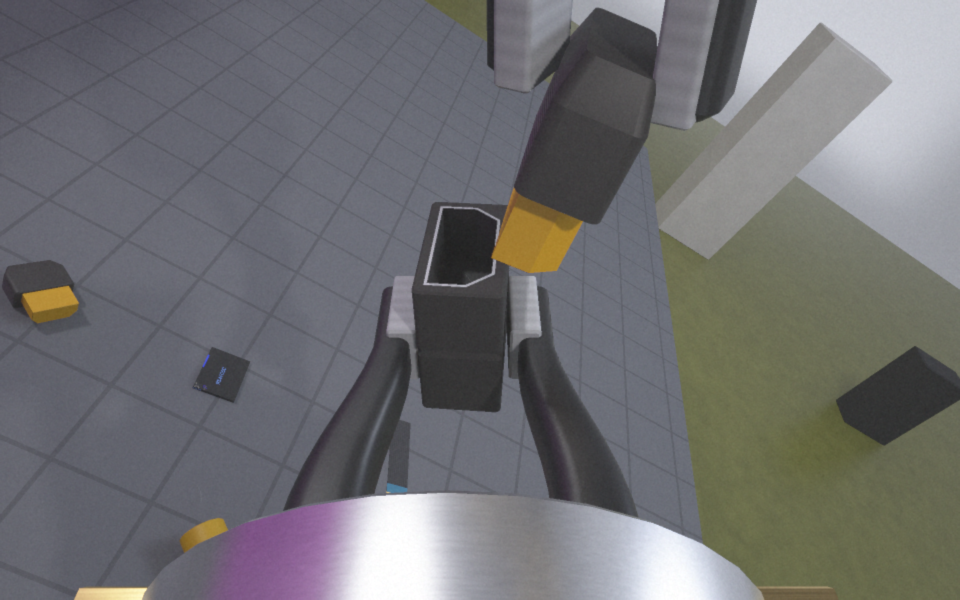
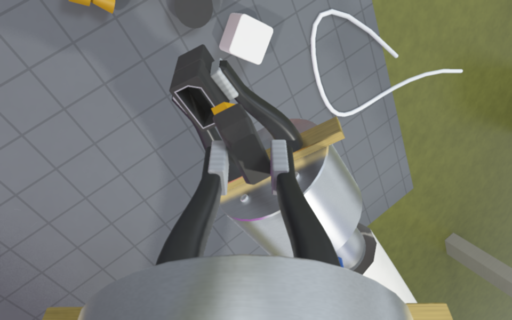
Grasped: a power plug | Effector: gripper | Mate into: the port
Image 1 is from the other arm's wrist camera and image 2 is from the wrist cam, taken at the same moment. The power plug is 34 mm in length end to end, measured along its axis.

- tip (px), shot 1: (531, 233)
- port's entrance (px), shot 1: (465, 244)
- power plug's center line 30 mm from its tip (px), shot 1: (612, 66)
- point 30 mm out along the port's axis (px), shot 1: (461, 93)
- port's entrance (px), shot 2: (200, 106)
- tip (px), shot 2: (231, 123)
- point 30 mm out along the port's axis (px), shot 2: (193, 148)
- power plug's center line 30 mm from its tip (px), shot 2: (250, 155)
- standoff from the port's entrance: 10.1 mm
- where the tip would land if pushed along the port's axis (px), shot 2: (232, 110)
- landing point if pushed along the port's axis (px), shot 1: (528, 279)
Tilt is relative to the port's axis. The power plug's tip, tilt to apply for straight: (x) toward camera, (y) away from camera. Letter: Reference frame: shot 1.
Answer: y
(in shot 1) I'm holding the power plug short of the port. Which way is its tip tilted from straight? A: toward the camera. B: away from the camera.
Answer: A
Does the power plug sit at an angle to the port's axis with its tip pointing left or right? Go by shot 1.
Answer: left
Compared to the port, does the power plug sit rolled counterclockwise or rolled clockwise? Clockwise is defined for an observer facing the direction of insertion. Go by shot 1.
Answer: clockwise
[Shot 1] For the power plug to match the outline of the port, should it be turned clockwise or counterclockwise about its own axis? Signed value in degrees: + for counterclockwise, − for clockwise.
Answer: 7
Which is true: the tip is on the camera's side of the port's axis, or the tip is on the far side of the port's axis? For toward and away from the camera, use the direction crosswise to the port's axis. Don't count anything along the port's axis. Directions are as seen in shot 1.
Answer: camera's side
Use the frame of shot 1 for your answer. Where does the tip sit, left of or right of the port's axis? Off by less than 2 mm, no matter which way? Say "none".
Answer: right
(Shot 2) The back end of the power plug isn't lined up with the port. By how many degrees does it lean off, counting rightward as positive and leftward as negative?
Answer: +14°
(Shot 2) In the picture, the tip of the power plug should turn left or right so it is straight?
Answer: right
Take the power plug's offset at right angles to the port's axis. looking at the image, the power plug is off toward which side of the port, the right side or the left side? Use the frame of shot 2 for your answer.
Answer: the right side
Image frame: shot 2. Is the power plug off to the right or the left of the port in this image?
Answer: The right
